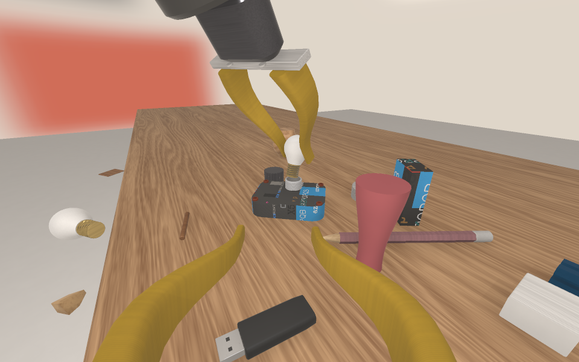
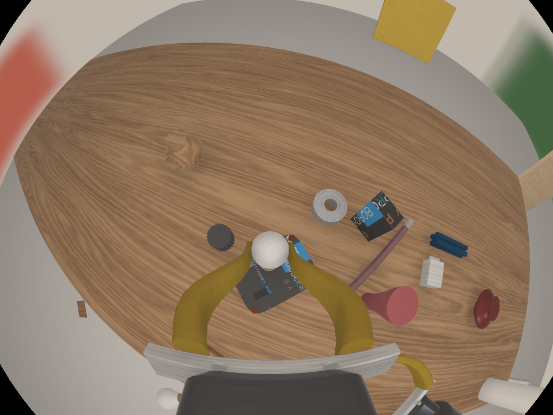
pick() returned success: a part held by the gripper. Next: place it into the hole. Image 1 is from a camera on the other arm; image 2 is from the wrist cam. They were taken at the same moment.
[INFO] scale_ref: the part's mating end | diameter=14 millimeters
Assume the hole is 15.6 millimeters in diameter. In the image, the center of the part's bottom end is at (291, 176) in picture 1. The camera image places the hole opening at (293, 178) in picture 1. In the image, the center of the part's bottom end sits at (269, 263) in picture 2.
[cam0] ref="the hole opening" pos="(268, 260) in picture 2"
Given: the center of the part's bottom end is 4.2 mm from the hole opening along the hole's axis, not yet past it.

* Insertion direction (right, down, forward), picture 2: [-0.04, 0.37, 0.93]
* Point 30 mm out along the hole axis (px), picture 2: (268, 256)
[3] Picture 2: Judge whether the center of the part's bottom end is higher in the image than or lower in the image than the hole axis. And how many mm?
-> 3.4 mm lower
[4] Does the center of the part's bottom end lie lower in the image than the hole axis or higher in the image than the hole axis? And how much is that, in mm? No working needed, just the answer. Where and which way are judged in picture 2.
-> 3.4 mm lower
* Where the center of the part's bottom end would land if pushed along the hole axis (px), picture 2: (269, 263)
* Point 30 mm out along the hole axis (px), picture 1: (293, 152)
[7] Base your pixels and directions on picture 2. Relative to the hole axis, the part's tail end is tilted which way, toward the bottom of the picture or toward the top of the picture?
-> Up
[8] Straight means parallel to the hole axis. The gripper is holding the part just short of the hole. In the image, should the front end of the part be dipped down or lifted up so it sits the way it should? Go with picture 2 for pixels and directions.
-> up
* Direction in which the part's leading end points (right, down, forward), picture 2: [-0.07, 0.58, 0.81]
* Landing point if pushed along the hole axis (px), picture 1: (291, 179)
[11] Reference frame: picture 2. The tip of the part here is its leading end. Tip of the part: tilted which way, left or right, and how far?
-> 2° to the left
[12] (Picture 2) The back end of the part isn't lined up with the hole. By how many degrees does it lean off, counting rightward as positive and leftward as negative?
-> +2°
